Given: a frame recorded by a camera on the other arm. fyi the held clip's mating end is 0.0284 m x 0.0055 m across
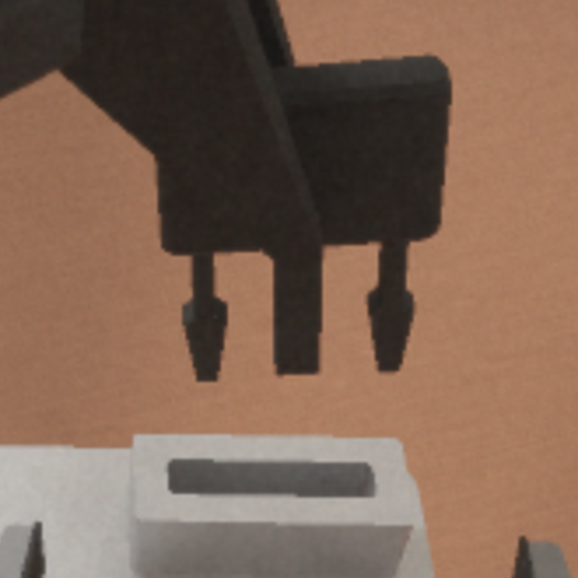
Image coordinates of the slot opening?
[271, 478]
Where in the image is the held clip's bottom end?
[296, 364]
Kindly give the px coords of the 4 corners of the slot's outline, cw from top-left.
[166, 458], [372, 462], [378, 498], [168, 494]
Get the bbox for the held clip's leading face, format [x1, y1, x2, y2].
[196, 346, 400, 382]
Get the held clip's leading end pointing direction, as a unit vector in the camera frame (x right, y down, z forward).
[0.12, 0.72, 0.68]
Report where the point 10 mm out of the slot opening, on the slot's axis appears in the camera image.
[281, 431]
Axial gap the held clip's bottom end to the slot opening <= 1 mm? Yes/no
no
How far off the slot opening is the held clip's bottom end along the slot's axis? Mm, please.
22.9 mm
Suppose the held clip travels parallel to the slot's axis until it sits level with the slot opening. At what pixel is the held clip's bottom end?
[271, 478]
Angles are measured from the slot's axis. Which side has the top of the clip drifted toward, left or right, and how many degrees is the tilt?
Left, 10°
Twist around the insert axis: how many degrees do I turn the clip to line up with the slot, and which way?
3°, counterclockwise
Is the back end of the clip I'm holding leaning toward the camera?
No.
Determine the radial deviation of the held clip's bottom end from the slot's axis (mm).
0.0 mm
